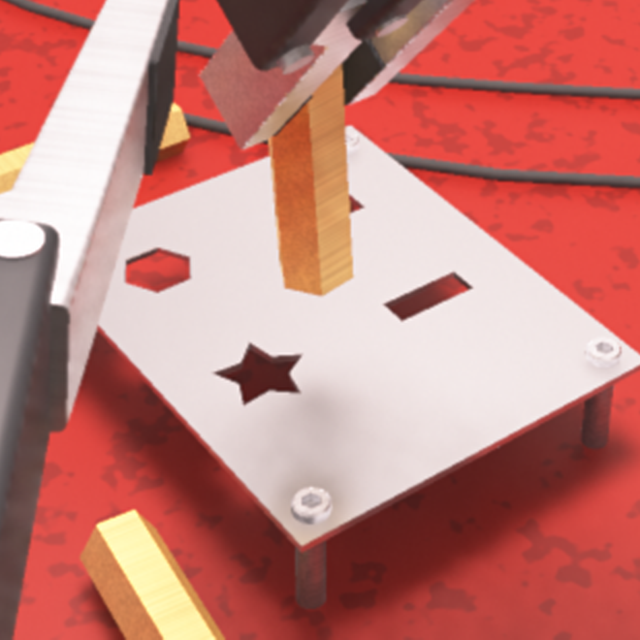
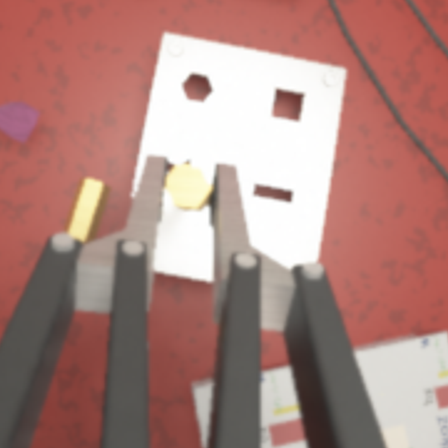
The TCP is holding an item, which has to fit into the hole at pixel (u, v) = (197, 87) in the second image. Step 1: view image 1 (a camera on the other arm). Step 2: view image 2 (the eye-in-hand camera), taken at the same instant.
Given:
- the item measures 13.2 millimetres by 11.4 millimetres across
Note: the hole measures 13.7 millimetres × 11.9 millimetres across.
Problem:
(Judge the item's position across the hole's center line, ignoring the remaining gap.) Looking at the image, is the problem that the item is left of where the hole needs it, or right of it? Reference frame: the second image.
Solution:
It's left of it.

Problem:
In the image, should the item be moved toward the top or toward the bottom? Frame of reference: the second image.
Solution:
Top

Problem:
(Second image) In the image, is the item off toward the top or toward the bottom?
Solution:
Bottom

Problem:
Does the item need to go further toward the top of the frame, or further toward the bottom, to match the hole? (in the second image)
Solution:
Further toward the top

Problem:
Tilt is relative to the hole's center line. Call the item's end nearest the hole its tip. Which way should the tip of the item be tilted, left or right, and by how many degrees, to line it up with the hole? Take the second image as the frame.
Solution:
Left, 6 degrees

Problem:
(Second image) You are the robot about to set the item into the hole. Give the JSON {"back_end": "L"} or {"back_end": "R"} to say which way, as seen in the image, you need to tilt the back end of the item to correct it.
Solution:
{"back_end": "R"}

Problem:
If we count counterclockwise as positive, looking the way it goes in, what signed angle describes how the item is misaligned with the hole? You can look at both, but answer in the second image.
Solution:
4°

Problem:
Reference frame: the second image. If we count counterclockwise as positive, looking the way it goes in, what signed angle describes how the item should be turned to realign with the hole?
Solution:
-4°
